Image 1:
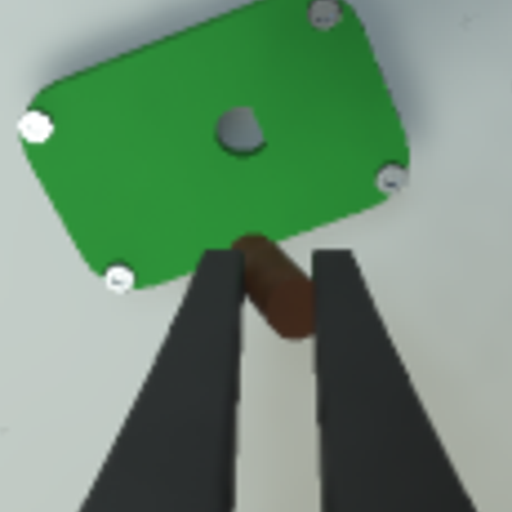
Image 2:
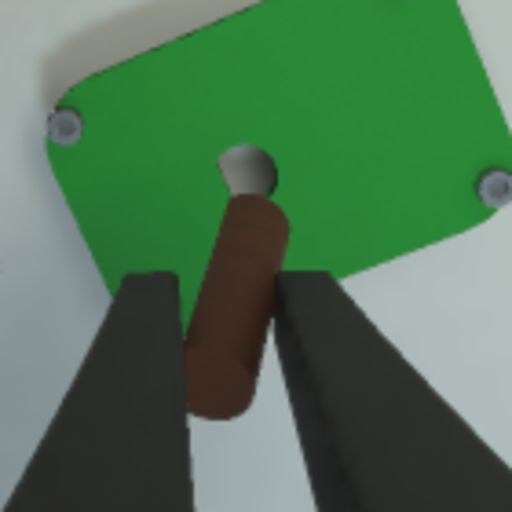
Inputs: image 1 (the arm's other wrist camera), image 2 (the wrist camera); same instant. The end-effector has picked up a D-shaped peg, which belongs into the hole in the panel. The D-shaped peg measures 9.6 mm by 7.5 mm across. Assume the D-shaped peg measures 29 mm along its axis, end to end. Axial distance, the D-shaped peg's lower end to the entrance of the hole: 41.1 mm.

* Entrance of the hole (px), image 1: (242, 132)
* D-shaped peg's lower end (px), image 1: (253, 260)
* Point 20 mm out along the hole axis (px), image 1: (241, 177)
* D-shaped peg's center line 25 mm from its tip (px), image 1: (289, 301)
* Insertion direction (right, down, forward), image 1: [-0.01, -0.48, 0.88]
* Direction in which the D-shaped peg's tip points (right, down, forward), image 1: [-0.24, -0.22, 0.94]
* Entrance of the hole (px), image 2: (245, 176)
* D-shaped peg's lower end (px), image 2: (251, 225)
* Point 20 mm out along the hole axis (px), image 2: (255, 213)
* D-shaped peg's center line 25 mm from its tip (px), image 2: (215, 355)
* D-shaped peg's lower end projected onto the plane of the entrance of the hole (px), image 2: (230, 146)
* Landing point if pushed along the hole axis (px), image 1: (255, 156)

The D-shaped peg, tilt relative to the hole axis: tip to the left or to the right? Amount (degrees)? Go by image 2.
Right, 17°

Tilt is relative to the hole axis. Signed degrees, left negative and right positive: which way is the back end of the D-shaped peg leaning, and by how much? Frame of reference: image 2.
-17°

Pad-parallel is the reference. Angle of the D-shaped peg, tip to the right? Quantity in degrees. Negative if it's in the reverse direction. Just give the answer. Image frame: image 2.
14

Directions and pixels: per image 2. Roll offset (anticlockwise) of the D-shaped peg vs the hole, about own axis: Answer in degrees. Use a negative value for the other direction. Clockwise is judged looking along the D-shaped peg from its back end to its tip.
-22

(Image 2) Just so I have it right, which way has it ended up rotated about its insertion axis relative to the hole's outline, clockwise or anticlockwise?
Clockwise

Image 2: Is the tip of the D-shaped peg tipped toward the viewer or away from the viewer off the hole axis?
Toward

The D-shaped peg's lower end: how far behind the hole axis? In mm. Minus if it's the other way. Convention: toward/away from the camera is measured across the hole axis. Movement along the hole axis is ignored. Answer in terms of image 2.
-5.6

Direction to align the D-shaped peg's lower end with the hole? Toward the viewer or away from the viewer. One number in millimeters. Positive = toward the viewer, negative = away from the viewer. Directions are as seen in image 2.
-5.6

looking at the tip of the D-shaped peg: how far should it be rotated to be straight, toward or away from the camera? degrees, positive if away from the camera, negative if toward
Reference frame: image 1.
-16°
